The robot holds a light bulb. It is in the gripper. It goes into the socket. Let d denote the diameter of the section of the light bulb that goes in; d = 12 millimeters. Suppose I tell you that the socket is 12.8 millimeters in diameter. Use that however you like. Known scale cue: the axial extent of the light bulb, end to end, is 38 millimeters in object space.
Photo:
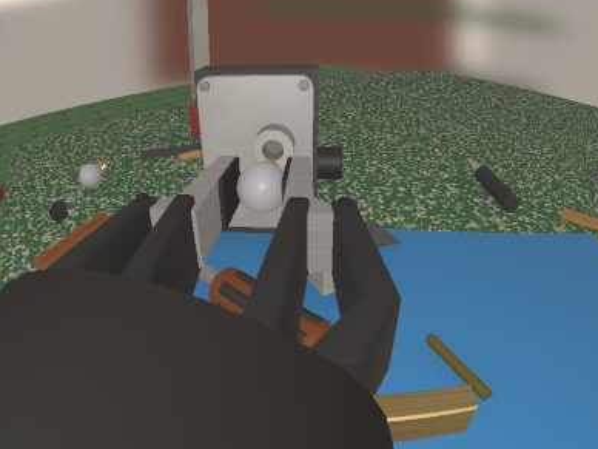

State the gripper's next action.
Swing the light bulb's back end 4.7° further from the camera, pivoting on its leading end. Move the light bulb 1 mm to the left and 3 mm nearer to the camera. Then push it straight in.
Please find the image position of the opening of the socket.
[272, 150]
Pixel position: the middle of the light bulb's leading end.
[269, 169]
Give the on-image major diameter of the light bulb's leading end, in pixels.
22 px
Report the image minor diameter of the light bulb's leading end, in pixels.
20 px
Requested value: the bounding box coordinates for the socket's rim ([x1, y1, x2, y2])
[262, 139, 283, 160]
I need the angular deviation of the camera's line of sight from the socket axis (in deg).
21.8°
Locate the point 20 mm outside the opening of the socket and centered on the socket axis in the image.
[268, 163]
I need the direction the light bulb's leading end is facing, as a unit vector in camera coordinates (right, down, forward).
[-0.01, -0.29, 0.96]
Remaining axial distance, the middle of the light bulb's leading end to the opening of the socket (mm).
20 mm
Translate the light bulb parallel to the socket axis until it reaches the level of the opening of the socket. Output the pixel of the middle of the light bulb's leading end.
[273, 155]
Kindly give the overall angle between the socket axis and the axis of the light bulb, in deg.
5.0°
